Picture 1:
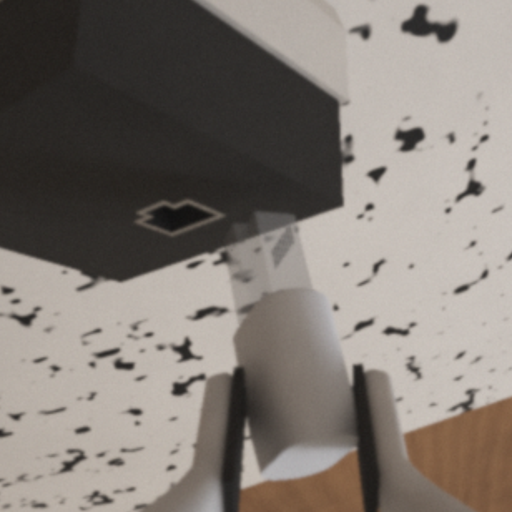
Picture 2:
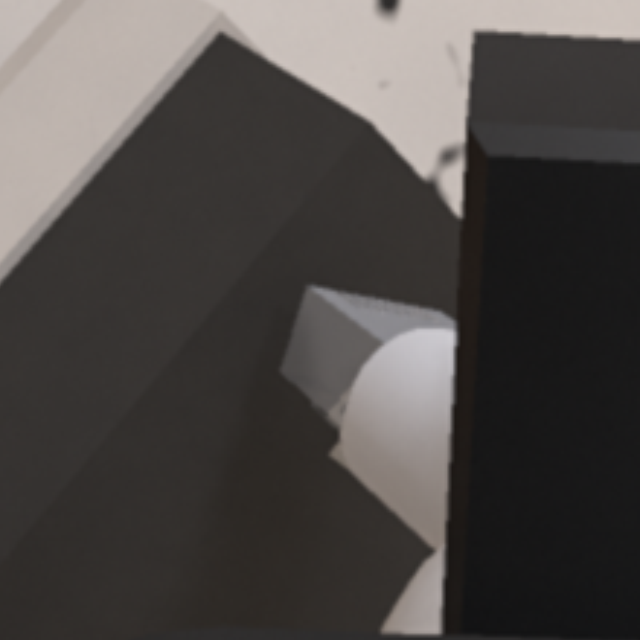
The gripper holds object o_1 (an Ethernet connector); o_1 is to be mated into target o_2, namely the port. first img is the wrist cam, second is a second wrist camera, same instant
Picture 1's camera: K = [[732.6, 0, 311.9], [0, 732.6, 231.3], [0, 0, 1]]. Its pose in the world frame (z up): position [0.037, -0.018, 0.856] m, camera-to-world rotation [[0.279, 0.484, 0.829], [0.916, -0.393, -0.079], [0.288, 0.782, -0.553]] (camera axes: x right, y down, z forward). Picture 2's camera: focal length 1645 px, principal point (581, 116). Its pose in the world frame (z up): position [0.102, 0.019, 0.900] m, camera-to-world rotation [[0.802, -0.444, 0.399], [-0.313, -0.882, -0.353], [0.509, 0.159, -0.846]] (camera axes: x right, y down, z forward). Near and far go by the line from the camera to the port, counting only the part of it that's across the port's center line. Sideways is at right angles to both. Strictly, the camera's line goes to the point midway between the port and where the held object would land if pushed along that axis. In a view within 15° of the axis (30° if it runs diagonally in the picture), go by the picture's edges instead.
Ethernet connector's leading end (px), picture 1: (260, 233)
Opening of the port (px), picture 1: (179, 218)
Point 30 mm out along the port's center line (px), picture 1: (170, 393)
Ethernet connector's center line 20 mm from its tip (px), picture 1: (285, 348)
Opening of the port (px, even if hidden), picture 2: (400, 407)
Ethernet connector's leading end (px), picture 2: (360, 339)
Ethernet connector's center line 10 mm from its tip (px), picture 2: (423, 387)
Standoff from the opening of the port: 7.1 mm
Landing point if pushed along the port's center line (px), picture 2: (305, 298)
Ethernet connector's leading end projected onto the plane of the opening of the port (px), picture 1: (260, 192)

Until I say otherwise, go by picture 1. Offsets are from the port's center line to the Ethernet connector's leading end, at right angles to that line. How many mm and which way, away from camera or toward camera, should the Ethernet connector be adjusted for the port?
11.4 mm away from the camera.

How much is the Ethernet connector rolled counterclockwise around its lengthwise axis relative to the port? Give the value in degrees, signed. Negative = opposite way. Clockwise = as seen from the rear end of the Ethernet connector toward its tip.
25

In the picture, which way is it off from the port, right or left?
right

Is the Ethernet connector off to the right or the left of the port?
It's off to the right.

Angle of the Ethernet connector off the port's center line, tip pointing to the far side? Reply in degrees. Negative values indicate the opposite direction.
12

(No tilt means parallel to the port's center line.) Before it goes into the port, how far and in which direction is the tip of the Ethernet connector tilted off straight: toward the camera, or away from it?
12° away from the camera

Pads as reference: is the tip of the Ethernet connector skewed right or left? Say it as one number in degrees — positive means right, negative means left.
-11

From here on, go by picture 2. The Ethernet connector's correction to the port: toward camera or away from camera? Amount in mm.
Away from camera, 17.4 mm.

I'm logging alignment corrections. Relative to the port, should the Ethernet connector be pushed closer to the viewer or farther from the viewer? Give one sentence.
It should be pushed farther from the viewer.
